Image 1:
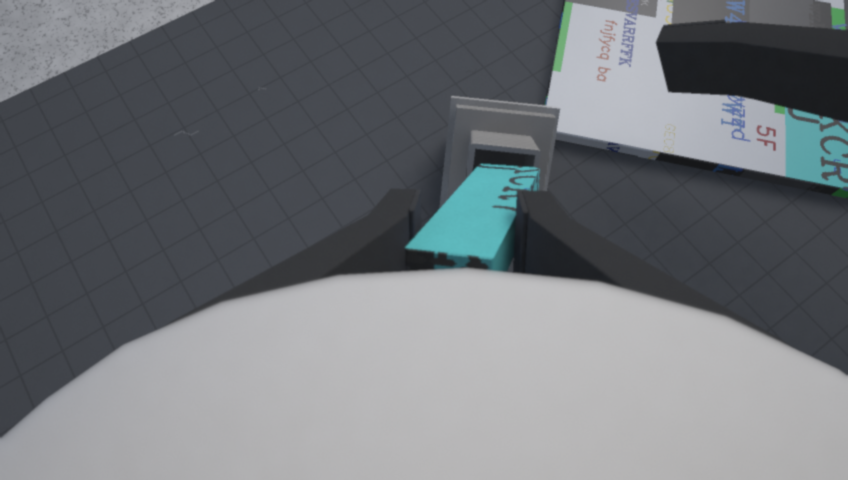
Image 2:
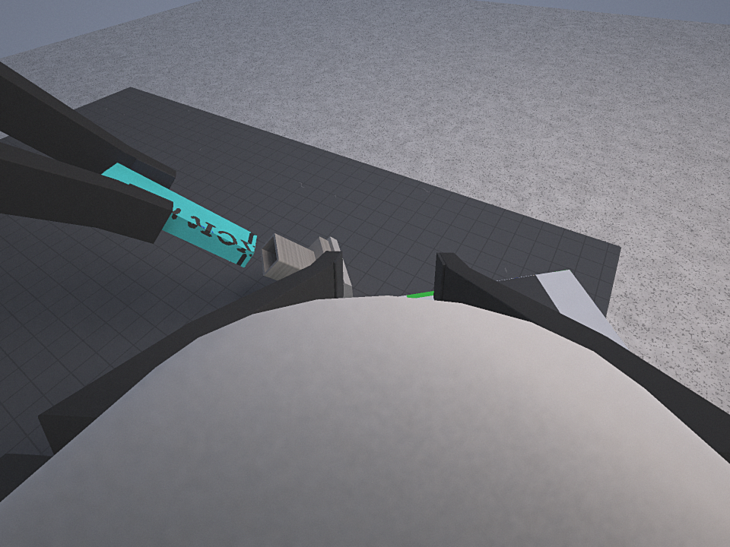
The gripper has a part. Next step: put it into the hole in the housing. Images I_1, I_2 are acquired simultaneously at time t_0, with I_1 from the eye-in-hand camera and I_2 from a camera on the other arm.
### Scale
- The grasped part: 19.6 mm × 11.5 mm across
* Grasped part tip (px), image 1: (508, 182)
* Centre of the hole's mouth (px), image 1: (502, 169)
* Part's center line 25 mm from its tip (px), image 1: (493, 206)
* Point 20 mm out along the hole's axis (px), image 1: (506, 183)
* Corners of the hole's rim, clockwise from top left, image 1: (475, 148), (535, 154), (529, 190), (470, 184)
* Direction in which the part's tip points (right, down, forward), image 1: [0.31, -0.36, 0.88]
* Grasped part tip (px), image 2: (251, 251)
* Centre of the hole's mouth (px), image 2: (269, 254)
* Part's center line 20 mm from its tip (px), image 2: (217, 234)
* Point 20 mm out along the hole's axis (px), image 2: (238, 241)
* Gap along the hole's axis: 1.10 cm
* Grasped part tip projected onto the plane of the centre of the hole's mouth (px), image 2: (267, 257)
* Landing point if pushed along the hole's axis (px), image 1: (506, 175)
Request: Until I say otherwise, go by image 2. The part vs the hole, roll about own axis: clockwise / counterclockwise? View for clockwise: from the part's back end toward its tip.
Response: Counterclockwise
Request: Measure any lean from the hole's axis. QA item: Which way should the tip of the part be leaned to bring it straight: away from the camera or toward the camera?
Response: The tip should be leaned 13° away from the camera.
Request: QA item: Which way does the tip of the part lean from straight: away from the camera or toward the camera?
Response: The tip leans 13° toward the camera.
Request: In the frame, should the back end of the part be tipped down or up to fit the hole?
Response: down
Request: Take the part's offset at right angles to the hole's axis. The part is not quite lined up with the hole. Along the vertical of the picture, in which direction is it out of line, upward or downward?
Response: Downward
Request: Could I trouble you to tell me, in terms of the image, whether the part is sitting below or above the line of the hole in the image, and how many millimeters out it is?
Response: Below, 2.5 mm
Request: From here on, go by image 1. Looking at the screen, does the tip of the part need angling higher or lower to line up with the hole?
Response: Lower
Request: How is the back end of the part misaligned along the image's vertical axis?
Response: Tilted down
